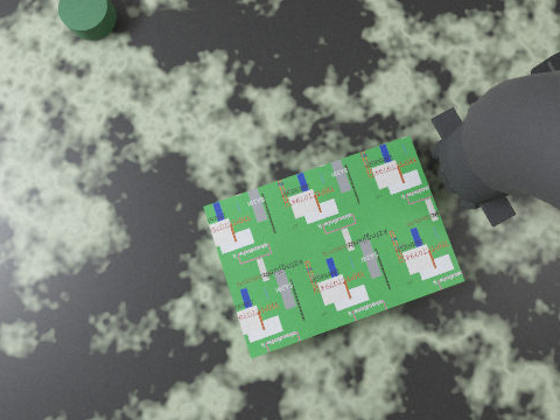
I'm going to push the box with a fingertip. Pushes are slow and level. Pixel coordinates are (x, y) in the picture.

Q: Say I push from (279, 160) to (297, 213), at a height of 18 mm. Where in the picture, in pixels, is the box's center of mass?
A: (332, 243)

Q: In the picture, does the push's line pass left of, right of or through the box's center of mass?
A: Left of it

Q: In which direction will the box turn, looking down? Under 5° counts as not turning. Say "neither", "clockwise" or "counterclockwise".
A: counterclockwise
